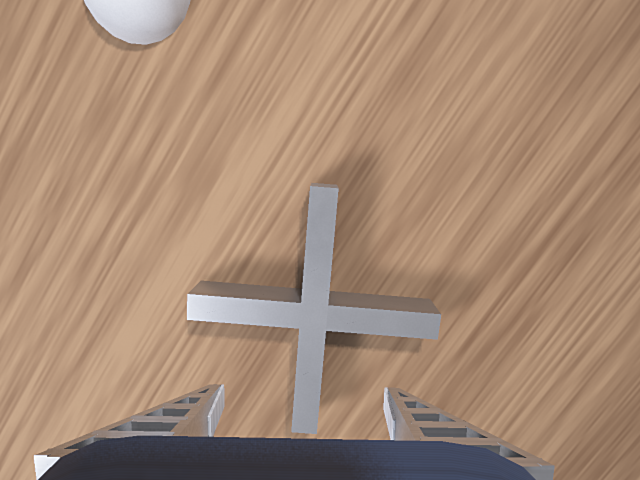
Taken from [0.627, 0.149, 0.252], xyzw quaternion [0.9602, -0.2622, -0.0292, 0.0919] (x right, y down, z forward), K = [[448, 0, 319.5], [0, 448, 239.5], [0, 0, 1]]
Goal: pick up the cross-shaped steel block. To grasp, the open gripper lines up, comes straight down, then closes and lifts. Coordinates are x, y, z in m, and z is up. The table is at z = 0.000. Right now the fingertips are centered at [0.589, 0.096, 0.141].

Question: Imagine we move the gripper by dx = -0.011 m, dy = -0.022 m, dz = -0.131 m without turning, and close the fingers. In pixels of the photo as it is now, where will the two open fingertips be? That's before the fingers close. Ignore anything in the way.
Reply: [279, 311] and [354, 313]

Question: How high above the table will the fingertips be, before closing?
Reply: 0.010 m

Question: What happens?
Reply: A finger hits the cross-shaped steel block on the way in.
